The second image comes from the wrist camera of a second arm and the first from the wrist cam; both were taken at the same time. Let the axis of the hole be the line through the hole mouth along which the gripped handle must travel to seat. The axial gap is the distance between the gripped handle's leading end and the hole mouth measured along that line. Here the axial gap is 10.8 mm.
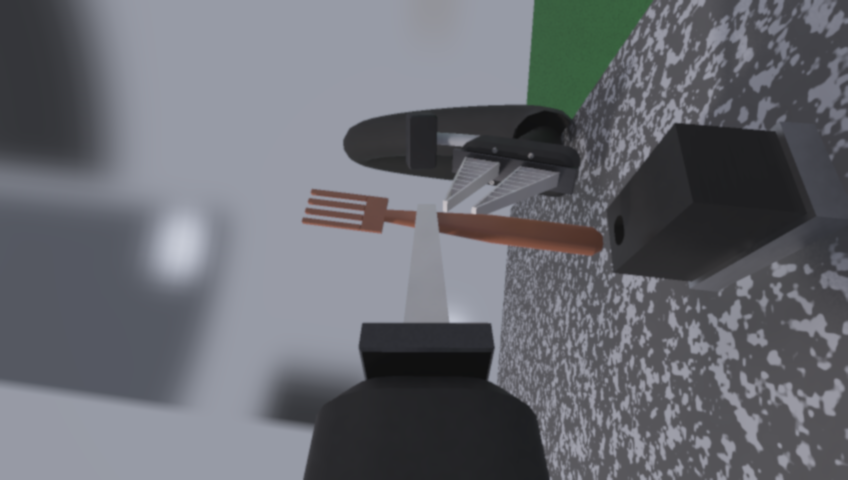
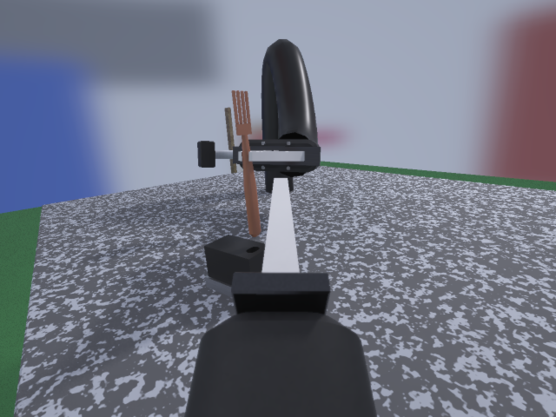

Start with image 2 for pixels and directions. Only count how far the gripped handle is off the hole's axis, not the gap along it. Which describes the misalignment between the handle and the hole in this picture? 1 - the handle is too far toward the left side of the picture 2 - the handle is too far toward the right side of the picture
2

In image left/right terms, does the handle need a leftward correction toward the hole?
Yes

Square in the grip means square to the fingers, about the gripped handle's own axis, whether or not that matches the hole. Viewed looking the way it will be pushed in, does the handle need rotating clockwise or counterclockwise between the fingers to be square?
counterclockwise

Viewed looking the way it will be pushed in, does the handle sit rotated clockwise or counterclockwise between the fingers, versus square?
clockwise

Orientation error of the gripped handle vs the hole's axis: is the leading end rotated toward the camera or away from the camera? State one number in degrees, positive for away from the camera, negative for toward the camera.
-0.4

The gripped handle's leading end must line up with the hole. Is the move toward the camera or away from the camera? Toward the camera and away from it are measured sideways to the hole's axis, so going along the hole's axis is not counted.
toward

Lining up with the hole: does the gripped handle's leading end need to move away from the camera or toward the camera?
toward

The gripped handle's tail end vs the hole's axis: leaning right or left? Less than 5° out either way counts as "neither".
neither

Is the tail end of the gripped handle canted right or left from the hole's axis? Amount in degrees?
left, 1.2°

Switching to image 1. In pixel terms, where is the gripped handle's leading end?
(600, 242)

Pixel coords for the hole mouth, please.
(619, 230)

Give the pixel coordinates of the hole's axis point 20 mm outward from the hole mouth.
(576, 225)

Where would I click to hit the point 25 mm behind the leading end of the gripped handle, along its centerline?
(545, 235)

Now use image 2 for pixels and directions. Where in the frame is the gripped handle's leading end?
(255, 235)

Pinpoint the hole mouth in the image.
(252, 249)

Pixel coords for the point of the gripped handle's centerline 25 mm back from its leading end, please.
(252, 212)

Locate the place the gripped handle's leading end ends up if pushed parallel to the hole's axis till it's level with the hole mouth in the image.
(256, 245)

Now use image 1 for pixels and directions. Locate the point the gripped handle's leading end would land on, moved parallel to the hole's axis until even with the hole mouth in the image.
(624, 245)

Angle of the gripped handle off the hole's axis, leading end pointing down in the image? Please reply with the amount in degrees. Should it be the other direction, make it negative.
1.1
